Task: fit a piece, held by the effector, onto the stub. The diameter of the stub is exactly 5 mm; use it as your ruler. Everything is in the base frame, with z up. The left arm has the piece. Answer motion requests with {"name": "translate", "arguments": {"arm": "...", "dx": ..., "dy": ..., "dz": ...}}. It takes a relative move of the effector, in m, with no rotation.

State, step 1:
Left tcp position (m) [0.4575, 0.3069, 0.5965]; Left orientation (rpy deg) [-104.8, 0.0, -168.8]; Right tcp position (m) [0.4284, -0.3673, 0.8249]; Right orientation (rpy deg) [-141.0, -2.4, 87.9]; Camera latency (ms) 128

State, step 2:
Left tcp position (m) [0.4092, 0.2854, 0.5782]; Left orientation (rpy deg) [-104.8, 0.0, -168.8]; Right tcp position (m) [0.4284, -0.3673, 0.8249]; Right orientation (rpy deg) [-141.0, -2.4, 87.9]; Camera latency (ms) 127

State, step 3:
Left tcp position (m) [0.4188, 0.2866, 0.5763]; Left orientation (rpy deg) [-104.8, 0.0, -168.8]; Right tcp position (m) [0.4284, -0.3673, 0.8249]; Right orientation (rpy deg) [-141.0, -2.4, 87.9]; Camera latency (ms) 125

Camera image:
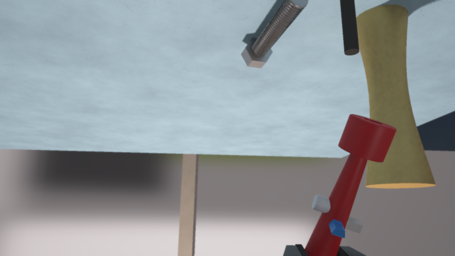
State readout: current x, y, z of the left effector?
[0.4188, 0.2866, 0.5763]
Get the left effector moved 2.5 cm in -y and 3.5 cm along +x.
{"name": "translate", "arguments": {"arm": "left", "dx": 0.0350, "dy": -0.0250, "dz": 0.0000}}
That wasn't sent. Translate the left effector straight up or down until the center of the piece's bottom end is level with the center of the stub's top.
{"name": "translate", "arguments": {"arm": "left", "dx": 0.0000, "dy": 0.0000, "dz": -0.0288}}
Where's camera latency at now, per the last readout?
125 ms
